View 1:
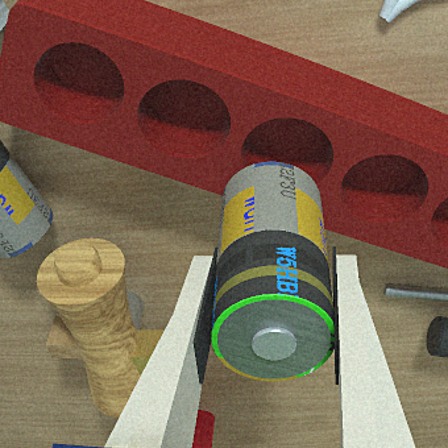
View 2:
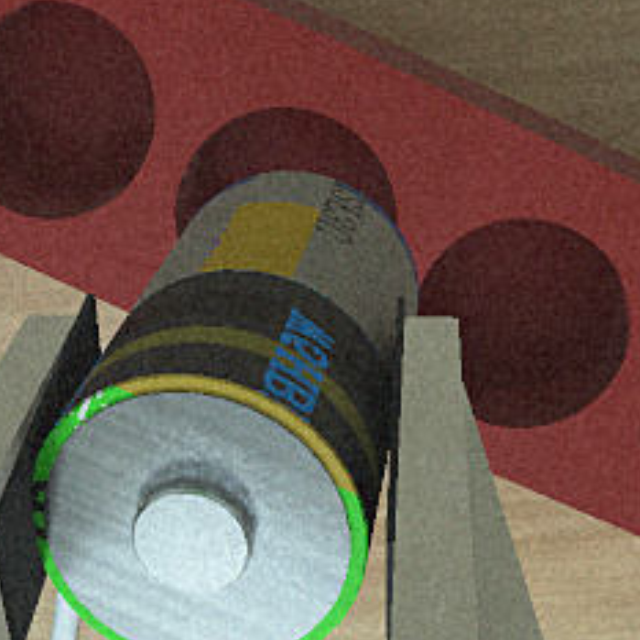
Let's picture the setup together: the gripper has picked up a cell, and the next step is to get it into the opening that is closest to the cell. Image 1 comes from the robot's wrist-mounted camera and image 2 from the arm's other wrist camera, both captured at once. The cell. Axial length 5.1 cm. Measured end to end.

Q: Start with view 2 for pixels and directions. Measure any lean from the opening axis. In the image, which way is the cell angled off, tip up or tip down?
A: Tip up

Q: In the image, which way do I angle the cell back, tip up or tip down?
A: Tip down

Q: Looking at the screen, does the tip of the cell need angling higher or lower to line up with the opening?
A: Lower

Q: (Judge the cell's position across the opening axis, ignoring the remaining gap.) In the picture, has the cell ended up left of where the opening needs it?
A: No

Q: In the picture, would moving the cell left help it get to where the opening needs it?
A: Yes

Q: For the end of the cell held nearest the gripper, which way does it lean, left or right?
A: left

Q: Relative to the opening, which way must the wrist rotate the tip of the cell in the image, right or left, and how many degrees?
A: Left, 4 degrees

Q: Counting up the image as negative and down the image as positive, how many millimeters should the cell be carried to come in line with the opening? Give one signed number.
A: -2.3 mm

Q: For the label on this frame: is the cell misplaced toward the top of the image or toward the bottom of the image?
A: Bottom
